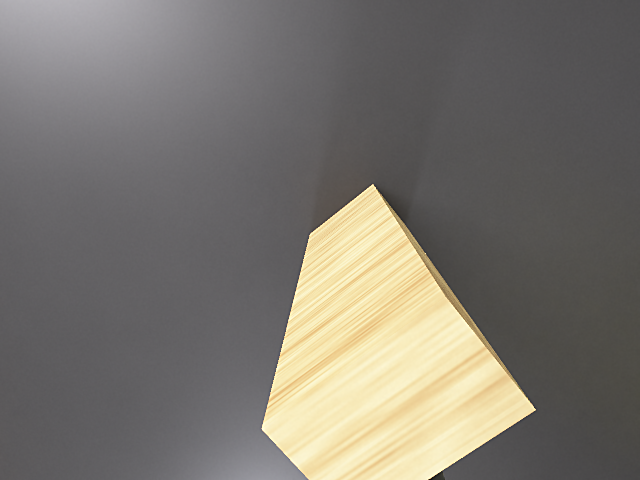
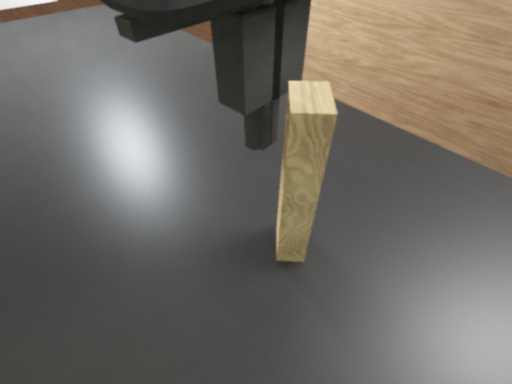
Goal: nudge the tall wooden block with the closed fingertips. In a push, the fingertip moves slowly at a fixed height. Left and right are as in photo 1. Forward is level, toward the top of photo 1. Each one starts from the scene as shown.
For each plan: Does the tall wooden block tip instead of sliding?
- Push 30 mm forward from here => Yes.
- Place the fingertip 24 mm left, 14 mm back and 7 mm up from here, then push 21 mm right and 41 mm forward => Yes.
